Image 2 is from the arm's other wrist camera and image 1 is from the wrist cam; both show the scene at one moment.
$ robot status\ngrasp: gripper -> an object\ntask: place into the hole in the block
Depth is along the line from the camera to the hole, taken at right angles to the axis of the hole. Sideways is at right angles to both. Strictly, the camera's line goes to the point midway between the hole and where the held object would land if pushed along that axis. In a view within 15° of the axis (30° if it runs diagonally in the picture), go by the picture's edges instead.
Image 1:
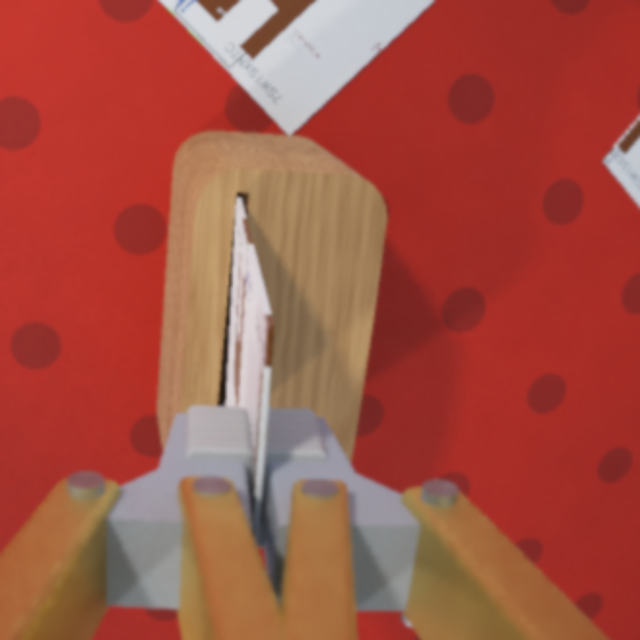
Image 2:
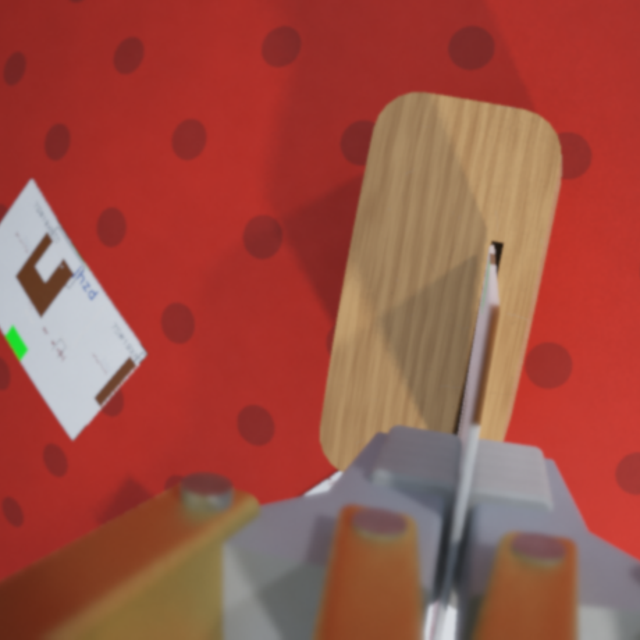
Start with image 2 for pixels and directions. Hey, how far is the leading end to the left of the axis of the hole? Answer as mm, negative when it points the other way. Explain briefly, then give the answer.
Leading end at [471, 367], hole at [472, 366]
Gap along the axis ≈ 1.3 mm
Pushed straight in, it lands at [472, 366]
Its miss has a component of 0.1 px right
Scale that way ≈ 4.48 px/mm
Offset = 0.1 / 4.48 = 0.0 mm
Answer: 0.0
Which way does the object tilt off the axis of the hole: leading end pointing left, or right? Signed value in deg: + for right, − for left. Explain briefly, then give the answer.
Leading end at [471, 367]
50 mm back along its center line: [462, 450]
If it were straight, that would be at [426, 429]
The difference has a component of 35.5 px right
At about 6.7 px/mm, that's 35.5 / 6.7 = 5.3 mm
Its back end leans asin(5.3 / 50) = 6° that way, so its leading end points left
Answer: -6
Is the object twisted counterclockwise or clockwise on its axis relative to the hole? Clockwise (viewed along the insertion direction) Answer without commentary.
Counterclockwise
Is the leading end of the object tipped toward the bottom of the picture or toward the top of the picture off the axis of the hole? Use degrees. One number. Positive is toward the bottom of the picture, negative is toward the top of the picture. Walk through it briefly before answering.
Leading end at [471, 367]
50 mm back along its center line: [462, 450]
If it were straight, that would be at [426, 429]
The difference has a component of 19.9 px toward the bottom of the picture
At about 6.46 px/mm, that's 19.9 / 6.46 = 3.1 mm
Its back end leans asin(3.1 / 50) = 4° that way, so its leading end points toward the top of the picture
Answer: -4
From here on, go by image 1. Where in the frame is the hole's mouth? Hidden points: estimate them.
[231, 317]
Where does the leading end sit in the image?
[232, 319]
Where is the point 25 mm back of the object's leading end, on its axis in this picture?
[237, 359]
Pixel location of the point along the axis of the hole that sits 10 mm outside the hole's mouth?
[238, 334]
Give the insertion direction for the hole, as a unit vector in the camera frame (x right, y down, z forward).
[-0.10, -0.32, 0.94]
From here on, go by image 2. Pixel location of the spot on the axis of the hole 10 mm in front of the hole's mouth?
[465, 374]
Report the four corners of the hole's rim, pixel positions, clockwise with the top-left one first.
[491, 240], [504, 243], [454, 482], [442, 479]
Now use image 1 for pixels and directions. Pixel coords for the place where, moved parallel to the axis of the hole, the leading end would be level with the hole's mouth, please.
[231, 317]
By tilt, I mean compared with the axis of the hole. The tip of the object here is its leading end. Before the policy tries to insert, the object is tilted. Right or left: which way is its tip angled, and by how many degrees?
Right, 5 degrees
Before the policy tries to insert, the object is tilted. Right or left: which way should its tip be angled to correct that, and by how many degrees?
Left, 5 degrees
